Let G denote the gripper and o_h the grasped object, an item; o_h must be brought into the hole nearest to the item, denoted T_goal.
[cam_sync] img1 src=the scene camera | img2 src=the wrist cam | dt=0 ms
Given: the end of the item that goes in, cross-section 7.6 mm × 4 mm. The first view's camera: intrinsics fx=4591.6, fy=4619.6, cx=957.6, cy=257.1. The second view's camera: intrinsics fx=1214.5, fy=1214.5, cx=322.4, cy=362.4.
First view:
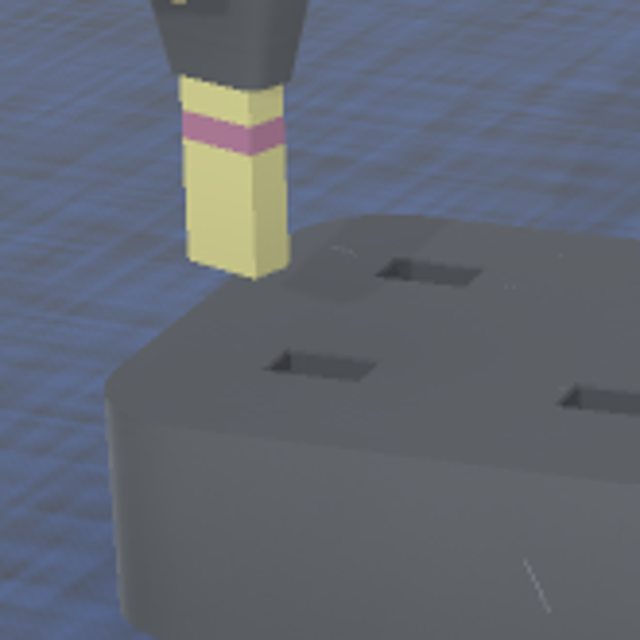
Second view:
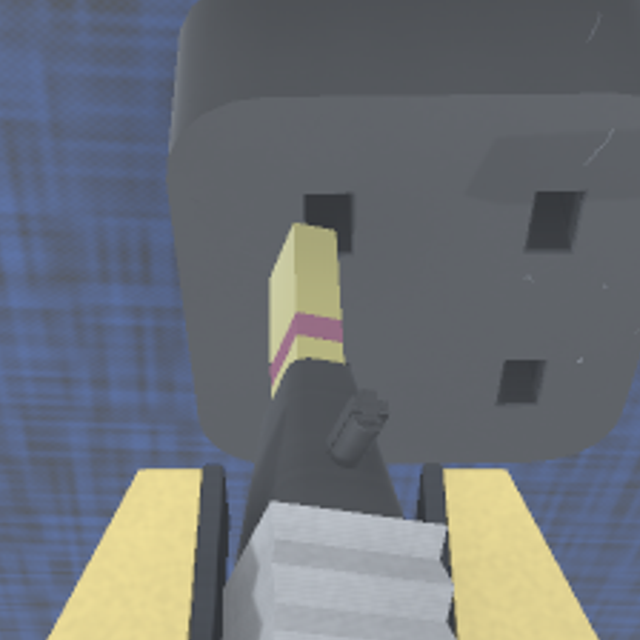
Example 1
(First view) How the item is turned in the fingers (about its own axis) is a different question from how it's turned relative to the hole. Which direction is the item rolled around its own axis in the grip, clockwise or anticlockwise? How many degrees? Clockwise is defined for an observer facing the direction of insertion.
Clockwise, 18°
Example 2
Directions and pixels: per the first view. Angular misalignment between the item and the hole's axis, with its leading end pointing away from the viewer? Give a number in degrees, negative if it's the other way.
-1
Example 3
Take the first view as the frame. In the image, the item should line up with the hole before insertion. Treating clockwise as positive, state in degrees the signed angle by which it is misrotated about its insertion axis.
+18°
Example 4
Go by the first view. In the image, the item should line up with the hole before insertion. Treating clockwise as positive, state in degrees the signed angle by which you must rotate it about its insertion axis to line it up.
-18°
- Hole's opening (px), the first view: (322, 364)
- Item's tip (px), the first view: (238, 263)
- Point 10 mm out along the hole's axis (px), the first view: (316, 252)
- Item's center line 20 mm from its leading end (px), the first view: (229, 31)
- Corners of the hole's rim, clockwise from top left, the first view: (266, 369), (289, 349), (379, 360), (356, 380)
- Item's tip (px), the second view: (301, 253)
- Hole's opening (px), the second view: (329, 226)
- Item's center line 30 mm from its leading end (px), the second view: (312, 540)
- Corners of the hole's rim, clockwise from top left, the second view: (305, 195), (353, 195), (351, 254), (306, 255)
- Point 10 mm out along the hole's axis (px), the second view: (331, 300)
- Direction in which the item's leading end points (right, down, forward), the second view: [-0.04, -0.79, 0.62]
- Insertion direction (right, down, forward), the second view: [-0.02, -0.78, 0.63]
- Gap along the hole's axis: 9 mm
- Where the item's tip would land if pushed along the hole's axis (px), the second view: (301, 182)
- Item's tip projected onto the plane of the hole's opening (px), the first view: (245, 368)
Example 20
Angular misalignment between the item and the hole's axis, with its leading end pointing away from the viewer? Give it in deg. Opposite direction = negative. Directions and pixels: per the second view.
-1
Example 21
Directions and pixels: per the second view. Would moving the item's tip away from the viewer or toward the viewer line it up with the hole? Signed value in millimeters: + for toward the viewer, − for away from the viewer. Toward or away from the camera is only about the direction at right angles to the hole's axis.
-6
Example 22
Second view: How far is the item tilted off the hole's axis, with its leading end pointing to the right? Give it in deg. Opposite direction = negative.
-1
